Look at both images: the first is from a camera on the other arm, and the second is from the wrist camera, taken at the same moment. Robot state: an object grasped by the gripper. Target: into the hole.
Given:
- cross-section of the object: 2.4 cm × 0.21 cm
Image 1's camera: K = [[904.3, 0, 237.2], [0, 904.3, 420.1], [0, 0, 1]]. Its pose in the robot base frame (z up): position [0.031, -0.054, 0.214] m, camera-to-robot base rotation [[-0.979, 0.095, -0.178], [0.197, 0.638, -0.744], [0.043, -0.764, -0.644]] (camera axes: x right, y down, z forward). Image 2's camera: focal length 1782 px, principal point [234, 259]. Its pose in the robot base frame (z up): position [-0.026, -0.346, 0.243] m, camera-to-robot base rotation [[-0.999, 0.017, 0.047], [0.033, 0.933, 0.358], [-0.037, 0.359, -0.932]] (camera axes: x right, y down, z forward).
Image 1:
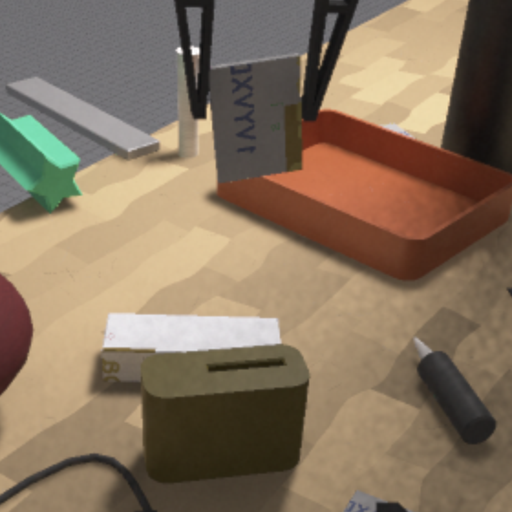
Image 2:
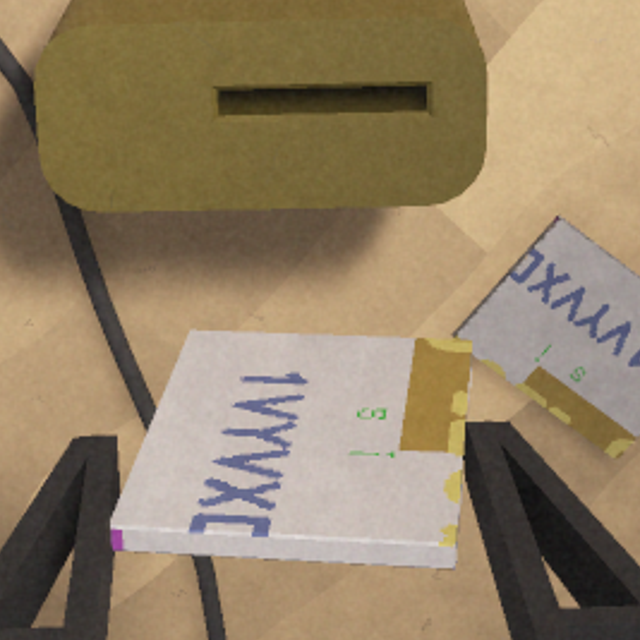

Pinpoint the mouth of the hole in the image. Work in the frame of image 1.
[246, 364]
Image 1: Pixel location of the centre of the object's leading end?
[260, 175]
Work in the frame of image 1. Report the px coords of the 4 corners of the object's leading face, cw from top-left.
[217, 180], [300, 166], [302, 170], [218, 184]
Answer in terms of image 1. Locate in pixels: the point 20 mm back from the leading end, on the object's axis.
[256, 106]
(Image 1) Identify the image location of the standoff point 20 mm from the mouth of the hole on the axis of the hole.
[249, 313]
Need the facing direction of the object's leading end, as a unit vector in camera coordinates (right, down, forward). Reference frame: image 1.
[0.07, 0.72, 0.69]
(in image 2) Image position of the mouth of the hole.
[321, 102]
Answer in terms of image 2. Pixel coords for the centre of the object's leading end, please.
[330, 345]
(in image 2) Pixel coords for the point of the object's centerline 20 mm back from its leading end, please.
[301, 461]
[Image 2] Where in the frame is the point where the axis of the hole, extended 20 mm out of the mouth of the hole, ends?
[323, 153]
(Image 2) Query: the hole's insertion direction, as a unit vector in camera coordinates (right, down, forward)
[0.04, -0.36, 0.93]
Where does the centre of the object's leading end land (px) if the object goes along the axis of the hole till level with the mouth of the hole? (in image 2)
[323, 118]
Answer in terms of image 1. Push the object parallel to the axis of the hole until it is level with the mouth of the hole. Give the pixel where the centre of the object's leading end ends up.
[248, 368]
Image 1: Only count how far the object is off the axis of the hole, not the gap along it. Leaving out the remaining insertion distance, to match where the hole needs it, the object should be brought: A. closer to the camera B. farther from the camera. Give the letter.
B
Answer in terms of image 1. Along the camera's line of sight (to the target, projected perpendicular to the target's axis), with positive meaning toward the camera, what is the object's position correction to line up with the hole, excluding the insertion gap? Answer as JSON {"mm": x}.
{"mm": -2}
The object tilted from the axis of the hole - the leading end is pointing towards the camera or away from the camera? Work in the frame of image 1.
Away
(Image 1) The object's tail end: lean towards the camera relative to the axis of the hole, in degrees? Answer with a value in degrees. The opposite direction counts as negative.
4
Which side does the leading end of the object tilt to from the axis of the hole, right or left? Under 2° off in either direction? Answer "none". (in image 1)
Right
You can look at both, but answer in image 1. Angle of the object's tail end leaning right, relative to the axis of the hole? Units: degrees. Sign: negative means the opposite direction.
-6
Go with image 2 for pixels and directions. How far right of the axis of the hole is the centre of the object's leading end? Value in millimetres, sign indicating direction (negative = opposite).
0
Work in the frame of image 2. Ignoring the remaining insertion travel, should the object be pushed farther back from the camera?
No.
